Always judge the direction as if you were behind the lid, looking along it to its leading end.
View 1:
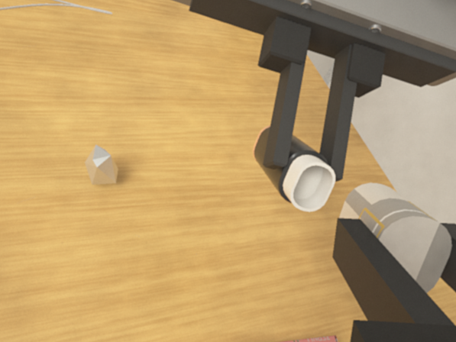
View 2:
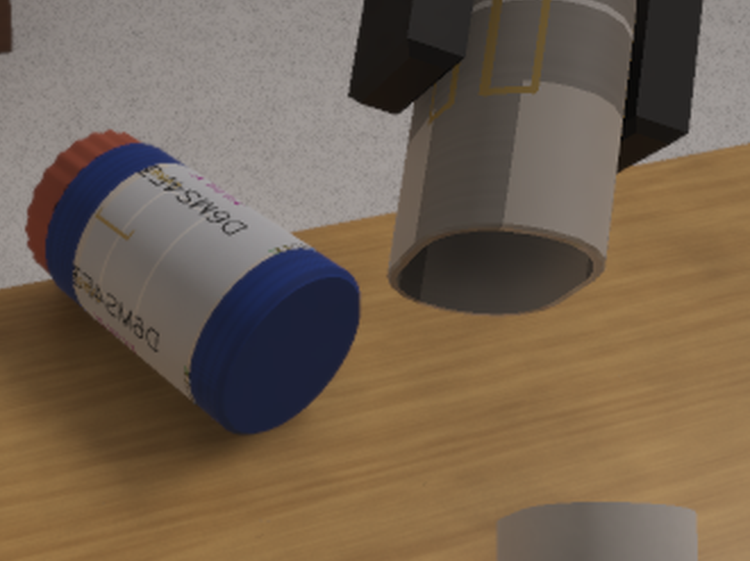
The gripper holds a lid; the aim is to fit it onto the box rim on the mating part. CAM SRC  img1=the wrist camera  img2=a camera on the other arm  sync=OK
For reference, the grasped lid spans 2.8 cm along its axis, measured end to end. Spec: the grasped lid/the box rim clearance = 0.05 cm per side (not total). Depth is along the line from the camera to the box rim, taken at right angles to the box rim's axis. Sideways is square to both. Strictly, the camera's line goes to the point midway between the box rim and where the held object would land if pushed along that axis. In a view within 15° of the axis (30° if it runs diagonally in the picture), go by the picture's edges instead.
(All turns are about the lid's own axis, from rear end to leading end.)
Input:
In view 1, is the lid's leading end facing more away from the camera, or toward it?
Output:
away
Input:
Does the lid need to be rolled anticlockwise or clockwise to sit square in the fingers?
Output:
anticlockwise
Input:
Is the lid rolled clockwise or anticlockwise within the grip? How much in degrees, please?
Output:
11.0 degrees clockwise
